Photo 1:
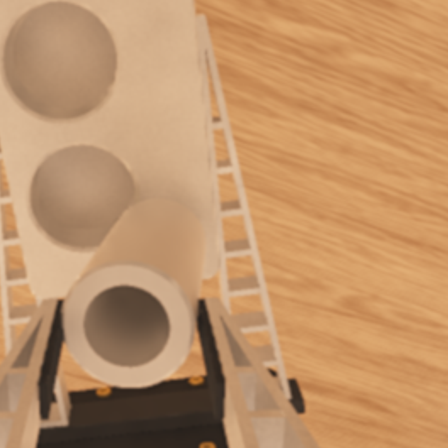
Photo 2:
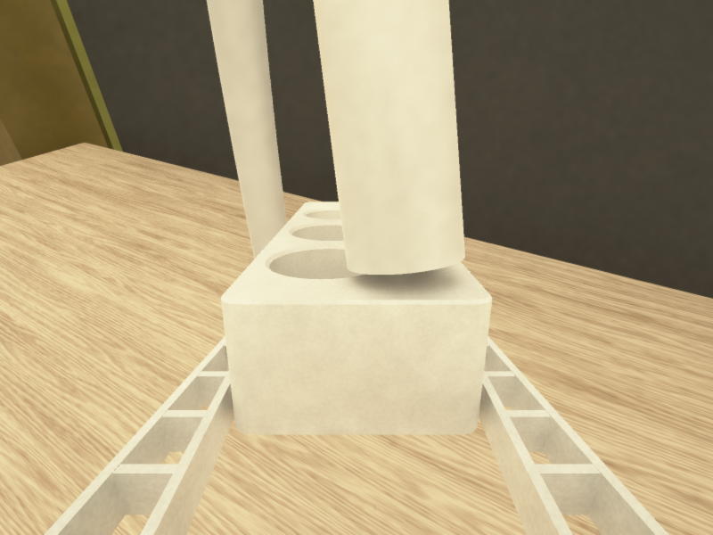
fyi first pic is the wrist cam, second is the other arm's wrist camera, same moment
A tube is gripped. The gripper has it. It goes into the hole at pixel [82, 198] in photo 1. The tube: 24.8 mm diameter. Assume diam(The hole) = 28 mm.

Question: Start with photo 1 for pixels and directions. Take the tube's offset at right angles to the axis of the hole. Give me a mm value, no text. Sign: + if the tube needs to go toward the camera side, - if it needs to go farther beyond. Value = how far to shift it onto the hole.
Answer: 10.6

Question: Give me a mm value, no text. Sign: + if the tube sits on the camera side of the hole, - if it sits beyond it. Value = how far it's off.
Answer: -10.6

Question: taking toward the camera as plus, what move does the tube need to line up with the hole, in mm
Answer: +10.6 mm

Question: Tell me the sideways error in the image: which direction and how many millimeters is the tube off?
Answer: Right, 20.2 mm

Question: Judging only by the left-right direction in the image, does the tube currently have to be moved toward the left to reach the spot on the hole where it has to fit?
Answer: Yes

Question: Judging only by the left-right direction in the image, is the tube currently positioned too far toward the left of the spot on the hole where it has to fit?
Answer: No

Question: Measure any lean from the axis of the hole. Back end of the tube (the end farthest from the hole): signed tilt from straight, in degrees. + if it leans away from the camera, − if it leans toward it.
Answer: -5°

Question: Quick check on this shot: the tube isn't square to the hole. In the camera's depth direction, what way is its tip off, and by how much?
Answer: Away from the camera, 5°

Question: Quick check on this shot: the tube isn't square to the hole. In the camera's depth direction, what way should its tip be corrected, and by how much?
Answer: Toward the camera, 5°

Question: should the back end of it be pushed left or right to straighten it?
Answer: right

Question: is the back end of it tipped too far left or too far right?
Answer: left
